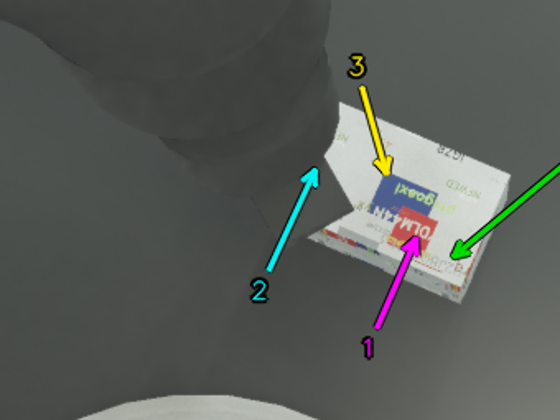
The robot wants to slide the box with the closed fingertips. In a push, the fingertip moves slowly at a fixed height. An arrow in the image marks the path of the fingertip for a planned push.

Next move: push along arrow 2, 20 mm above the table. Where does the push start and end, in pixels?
From [269, 269] to [314, 170]

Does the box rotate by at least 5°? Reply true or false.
true
